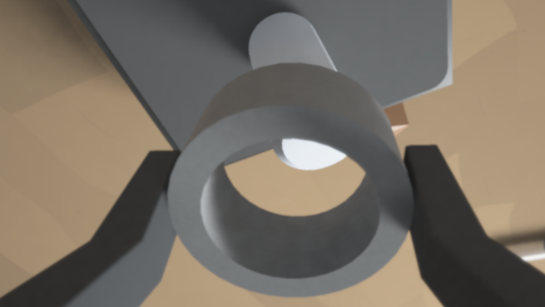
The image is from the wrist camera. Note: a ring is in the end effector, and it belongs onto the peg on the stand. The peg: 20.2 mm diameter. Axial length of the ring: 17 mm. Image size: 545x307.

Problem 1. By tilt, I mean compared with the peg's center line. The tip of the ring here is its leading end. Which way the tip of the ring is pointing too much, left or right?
It points too much to the right.

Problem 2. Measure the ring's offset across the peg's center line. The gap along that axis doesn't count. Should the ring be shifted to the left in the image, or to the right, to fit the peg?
It should be shifted to the right.

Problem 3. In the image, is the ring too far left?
Yes

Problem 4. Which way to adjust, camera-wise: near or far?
Far.

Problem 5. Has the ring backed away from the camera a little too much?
No

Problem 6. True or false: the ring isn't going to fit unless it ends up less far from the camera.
False

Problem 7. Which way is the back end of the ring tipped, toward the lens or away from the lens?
Toward the lens

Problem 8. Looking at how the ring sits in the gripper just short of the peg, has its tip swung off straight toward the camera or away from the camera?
Its tip has swung 13° away from the camera.

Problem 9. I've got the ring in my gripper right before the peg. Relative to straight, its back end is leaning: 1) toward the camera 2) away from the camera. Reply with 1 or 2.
1
